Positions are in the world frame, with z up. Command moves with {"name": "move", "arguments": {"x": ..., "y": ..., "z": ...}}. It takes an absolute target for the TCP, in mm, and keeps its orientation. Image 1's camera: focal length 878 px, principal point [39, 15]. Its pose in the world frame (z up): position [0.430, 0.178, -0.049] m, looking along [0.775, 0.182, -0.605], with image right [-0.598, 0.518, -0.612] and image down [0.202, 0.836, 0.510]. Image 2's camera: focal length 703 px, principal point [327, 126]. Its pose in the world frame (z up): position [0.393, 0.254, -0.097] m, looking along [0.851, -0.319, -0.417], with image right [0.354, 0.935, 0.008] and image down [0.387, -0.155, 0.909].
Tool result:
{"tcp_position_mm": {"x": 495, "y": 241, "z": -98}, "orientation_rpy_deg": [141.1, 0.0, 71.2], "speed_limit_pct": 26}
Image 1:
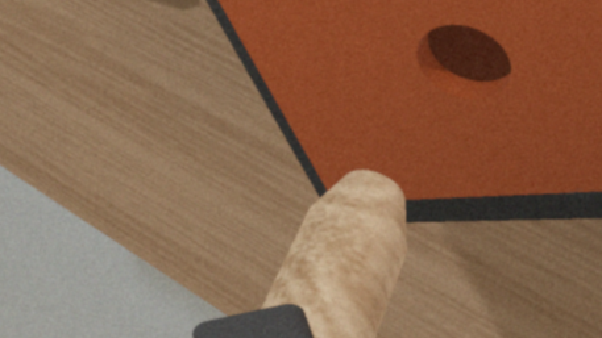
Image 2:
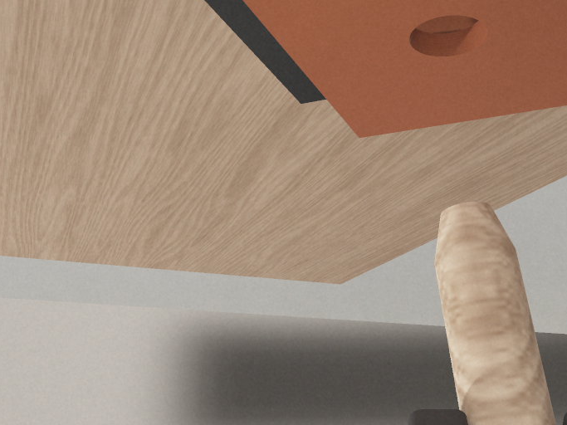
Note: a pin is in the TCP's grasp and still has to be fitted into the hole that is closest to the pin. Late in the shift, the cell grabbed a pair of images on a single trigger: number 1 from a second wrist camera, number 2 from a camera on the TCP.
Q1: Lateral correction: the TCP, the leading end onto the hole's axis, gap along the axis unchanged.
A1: {"name": "move", "arguments": {"x": 493, "y": 241, "z": -98}}
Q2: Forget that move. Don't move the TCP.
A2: {"name": "move", "arguments": {"x": 495, "y": 241, "z": -98}}
